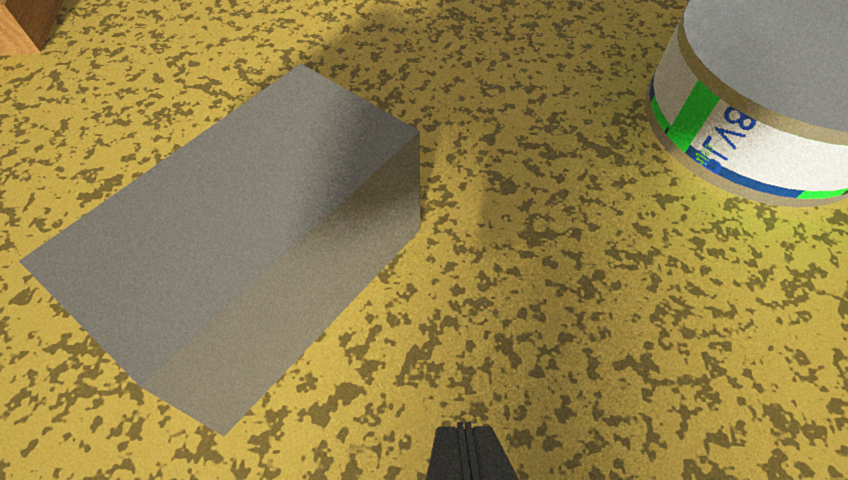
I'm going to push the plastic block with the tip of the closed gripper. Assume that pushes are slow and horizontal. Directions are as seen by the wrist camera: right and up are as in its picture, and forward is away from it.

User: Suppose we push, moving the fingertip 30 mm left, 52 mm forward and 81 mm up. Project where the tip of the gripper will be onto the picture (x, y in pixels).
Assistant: [342, 94]

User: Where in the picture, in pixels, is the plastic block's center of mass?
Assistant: [264, 242]

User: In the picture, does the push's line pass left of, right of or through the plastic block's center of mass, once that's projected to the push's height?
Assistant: Right of it

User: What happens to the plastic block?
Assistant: It slides, and turns counterclockwise by about 35° (seen from above).

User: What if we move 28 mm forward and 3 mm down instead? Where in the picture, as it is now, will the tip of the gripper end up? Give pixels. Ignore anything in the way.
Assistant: [453, 421]

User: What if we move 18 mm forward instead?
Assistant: [455, 424]

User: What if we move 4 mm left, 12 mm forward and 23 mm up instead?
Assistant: [439, 324]
